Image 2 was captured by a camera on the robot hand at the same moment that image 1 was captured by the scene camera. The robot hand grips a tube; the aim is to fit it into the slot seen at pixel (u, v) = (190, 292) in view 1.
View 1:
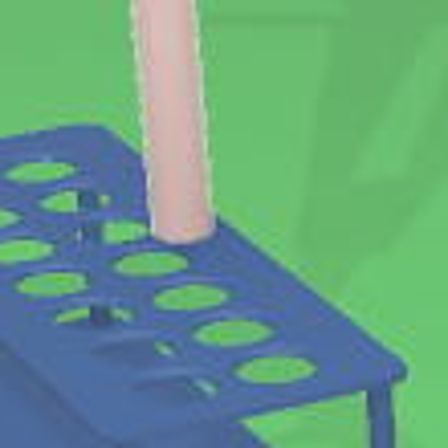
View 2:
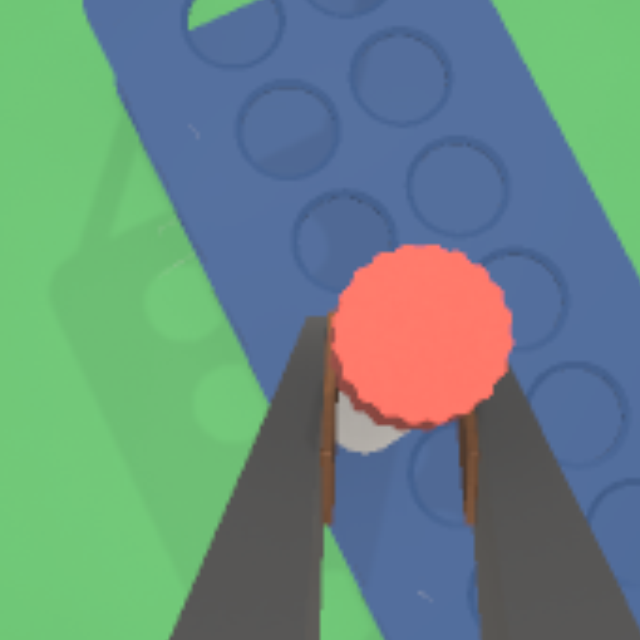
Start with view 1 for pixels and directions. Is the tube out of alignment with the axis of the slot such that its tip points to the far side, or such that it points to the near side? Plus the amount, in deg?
0°
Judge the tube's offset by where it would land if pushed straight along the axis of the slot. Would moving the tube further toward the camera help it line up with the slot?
Yes
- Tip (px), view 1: (183, 234)
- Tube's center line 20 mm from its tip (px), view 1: (174, 137)
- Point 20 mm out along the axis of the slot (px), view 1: (181, 194)
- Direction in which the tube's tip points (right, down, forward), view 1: [0.02, 0.83, 0.56]
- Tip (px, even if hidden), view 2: (364, 412)
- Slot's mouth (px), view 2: (344, 241)
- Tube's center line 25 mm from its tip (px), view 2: (373, 399)
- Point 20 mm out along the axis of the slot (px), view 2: (349, 215)
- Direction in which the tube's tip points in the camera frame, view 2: [-0.06, 0.18, 0.98]
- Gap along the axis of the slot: 1.6 mm
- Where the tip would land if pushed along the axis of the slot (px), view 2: (363, 413)
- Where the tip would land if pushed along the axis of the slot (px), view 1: (184, 241)
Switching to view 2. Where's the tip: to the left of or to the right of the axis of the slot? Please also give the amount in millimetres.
Right, 3.1 mm
